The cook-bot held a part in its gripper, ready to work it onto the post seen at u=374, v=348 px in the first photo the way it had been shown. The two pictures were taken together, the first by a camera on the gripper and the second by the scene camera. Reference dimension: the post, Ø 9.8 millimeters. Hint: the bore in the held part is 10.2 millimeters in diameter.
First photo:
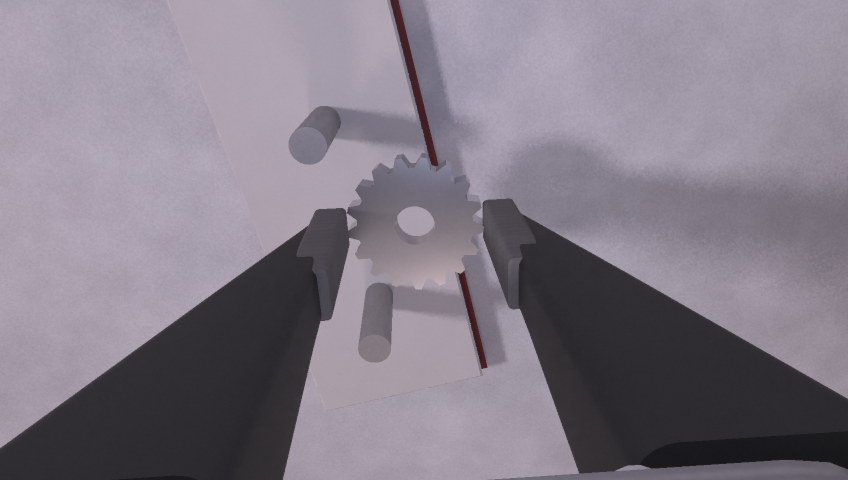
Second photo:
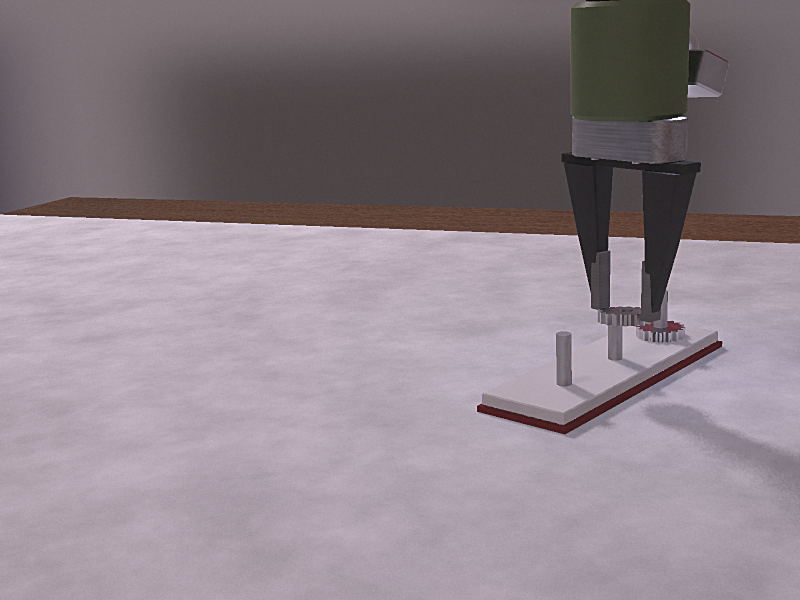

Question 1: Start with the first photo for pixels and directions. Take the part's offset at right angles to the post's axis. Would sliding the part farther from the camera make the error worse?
No
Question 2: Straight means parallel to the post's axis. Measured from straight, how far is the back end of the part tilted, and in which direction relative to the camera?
4.4°, toward the camera
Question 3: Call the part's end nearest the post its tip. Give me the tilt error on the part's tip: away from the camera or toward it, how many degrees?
Away from the camera, 4.4°
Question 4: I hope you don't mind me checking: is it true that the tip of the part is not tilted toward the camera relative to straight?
Yes
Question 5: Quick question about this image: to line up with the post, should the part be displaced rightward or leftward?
It should be displaced leftward.
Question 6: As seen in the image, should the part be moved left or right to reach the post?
Left
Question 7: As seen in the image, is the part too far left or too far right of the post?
Too far right
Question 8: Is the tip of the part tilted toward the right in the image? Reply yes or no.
yes
